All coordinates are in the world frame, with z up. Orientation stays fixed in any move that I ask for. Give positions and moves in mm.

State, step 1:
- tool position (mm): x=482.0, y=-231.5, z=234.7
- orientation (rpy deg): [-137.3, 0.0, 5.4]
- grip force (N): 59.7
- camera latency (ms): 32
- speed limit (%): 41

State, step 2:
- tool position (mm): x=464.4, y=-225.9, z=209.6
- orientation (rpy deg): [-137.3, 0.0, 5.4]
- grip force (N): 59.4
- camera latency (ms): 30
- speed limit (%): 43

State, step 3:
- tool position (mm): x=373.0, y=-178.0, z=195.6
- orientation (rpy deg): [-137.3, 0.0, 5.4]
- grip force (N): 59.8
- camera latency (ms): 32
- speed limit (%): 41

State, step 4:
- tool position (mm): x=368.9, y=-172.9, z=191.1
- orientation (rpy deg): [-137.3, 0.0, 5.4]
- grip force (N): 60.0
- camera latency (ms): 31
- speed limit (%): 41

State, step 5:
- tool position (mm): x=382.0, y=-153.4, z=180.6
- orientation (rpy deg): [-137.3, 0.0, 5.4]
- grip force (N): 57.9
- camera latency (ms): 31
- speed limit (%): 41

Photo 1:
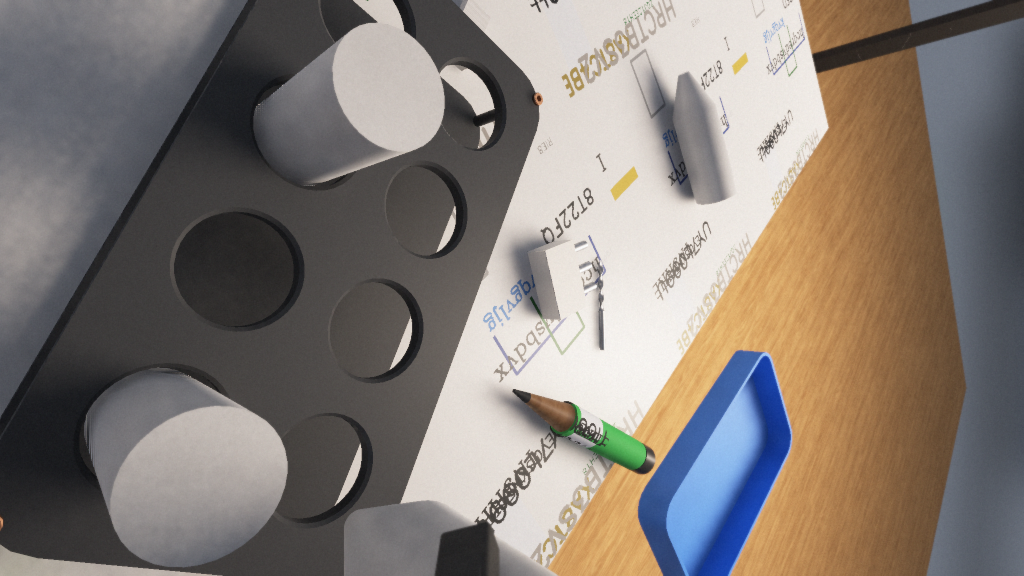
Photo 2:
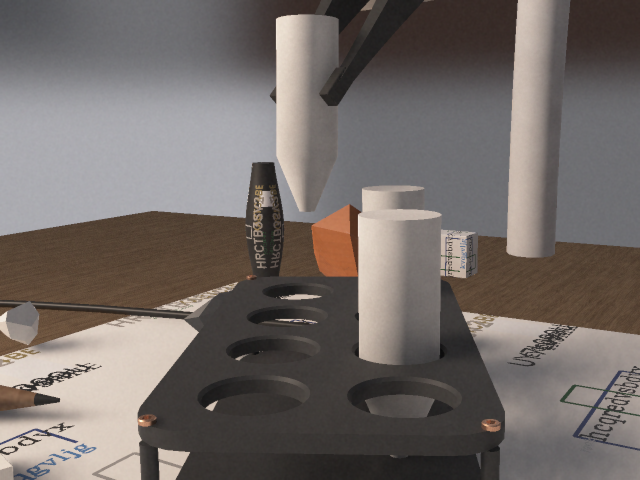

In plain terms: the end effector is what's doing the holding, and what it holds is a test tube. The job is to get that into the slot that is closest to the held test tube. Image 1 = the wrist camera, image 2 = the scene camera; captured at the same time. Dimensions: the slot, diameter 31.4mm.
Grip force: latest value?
57.9 N
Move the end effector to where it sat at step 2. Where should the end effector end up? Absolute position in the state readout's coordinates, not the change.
x=464.4, y=-225.9, z=209.6
